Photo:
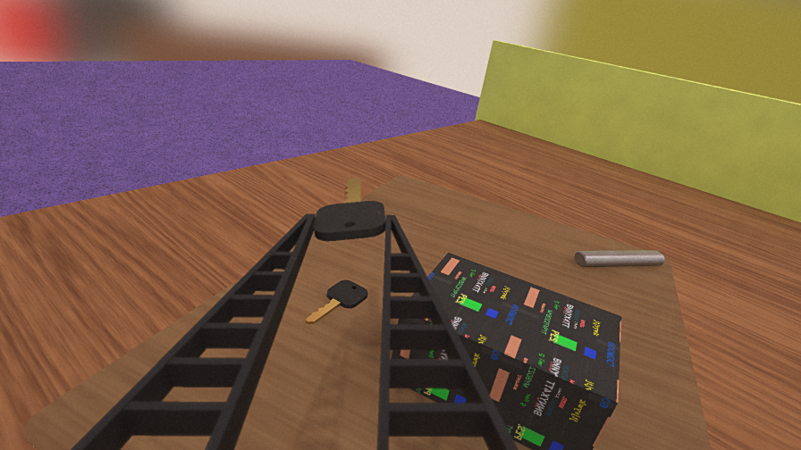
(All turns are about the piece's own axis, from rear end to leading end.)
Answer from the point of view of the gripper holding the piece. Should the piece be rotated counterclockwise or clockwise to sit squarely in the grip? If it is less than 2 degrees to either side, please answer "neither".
clockwise
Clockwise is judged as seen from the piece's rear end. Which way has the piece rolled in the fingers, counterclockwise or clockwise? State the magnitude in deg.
5 degrees counterclockwise
